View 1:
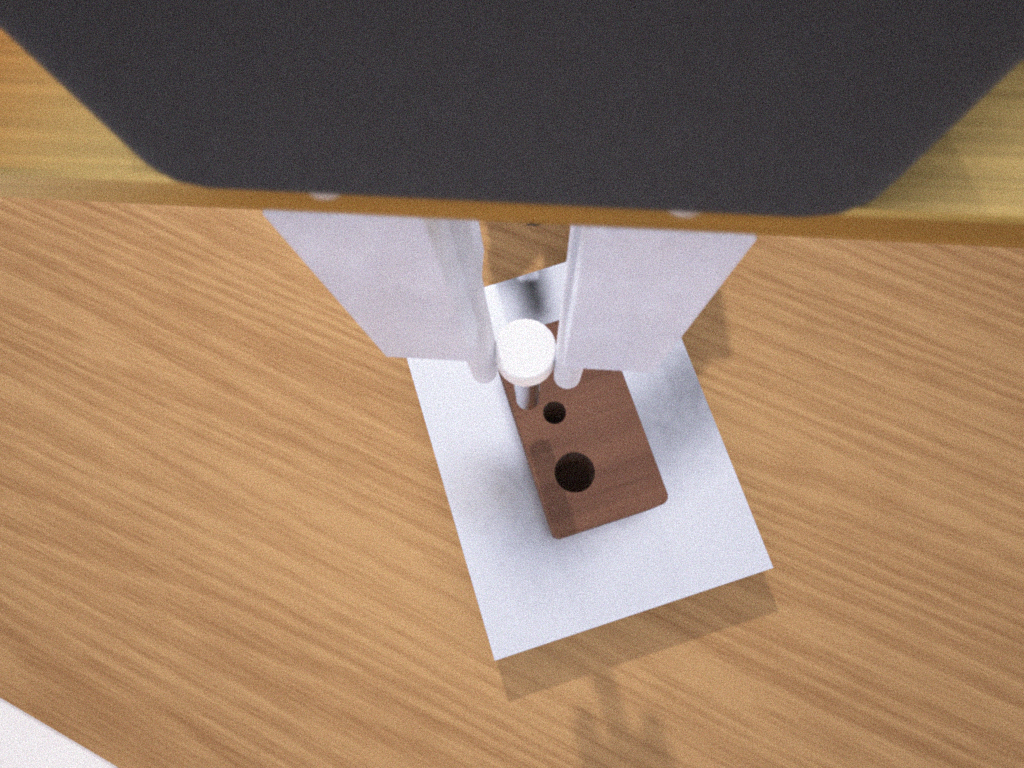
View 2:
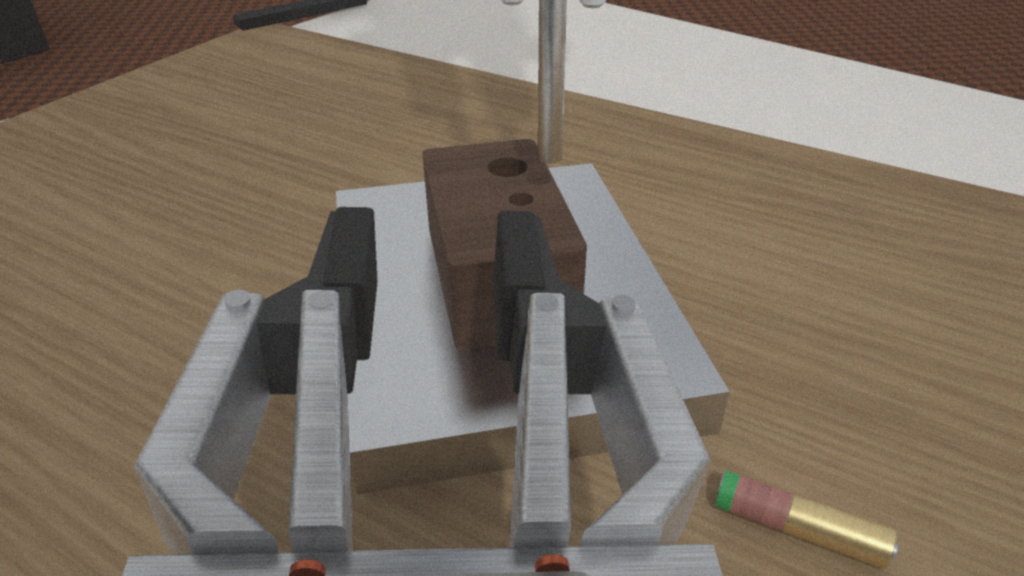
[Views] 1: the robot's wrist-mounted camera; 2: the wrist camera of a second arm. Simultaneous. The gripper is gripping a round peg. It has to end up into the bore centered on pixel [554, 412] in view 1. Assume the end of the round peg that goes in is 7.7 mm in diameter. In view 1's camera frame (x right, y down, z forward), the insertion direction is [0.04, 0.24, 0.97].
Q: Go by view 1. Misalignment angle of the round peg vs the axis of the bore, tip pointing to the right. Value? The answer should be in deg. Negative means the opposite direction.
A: -0.4
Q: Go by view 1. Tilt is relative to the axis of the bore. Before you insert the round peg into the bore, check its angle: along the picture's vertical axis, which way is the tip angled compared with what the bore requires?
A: Up
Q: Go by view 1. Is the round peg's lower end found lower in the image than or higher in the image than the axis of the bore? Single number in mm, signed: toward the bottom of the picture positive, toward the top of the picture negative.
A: -1.6
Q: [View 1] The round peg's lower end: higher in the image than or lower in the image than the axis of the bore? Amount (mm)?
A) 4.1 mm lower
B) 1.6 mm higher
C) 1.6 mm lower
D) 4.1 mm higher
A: B
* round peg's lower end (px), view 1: (527, 398)
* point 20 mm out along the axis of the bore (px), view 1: (555, 400)
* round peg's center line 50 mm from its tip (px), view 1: (525, 363)
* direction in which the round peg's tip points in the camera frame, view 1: [0.03, 0.20, 0.98]
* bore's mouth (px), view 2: (521, 199)
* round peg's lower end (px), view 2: (549, 158)
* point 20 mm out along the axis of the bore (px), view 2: (520, 142)
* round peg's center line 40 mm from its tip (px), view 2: (552, 25)
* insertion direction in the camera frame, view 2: [0.01, 0.79, 0.61]
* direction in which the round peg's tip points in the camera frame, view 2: [0.01, 0.82, 0.58]
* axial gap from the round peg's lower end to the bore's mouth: 16.0 mm
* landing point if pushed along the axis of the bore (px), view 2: (548, 203)
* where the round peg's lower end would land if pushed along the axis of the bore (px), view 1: (528, 408)
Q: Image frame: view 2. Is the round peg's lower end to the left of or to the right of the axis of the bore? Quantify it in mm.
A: right, 9.0 mm
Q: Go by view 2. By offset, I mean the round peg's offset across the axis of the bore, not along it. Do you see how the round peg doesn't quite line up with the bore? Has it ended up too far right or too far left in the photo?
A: It's ended up too far right.
